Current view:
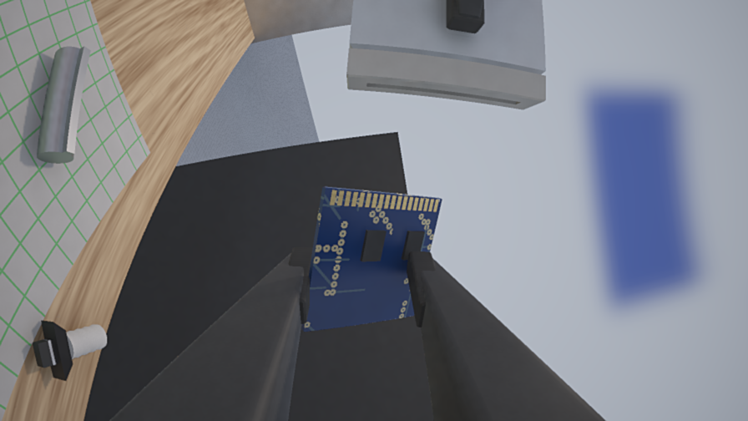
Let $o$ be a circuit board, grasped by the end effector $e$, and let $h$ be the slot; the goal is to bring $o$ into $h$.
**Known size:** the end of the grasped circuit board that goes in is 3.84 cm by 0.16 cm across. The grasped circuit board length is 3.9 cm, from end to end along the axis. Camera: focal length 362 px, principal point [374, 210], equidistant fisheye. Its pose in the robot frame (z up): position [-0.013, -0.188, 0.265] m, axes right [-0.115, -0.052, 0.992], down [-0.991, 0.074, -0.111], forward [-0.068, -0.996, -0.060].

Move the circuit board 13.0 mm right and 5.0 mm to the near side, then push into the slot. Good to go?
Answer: Not yet. Swing the circuit board's back end 8° right and 6° to the near side, pivoting on its leading end. Twist it 31° counterclockwise, as seen from its back end. Then make that move, and slide it straight in.

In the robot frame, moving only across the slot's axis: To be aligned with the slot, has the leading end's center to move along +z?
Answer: Yes

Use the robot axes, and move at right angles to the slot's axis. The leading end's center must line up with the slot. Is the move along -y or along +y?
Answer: +y

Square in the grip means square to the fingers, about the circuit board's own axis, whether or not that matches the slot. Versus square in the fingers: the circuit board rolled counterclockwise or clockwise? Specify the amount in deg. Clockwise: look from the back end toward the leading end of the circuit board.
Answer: 31° clockwise

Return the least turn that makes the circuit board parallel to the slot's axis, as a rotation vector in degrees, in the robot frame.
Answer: [1, 7, -6]
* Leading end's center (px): [389, 193]
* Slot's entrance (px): [446, 92]
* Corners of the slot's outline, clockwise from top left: [366, 83], [521, 102], [515, 104], [366, 86]
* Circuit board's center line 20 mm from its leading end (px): [375, 263]
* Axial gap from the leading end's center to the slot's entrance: 26.6 mm
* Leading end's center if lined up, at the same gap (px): [440, 197]
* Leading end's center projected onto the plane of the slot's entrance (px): [396, 94]
